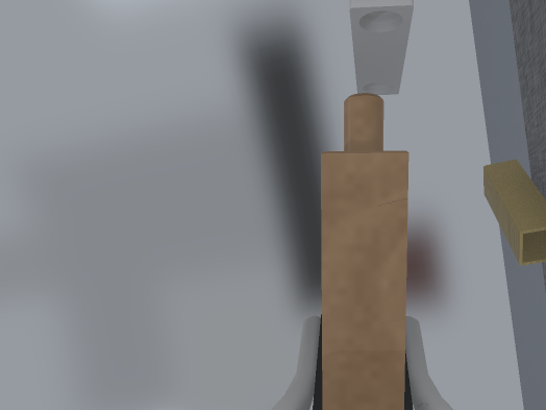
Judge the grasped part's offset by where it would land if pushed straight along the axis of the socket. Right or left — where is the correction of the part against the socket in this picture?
Right
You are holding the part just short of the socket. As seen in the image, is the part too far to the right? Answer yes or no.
No
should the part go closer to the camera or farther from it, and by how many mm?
closer to the camera, 4 mm
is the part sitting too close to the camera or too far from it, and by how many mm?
too far from the camera, 4 mm
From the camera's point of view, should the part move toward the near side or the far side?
Toward the near side.
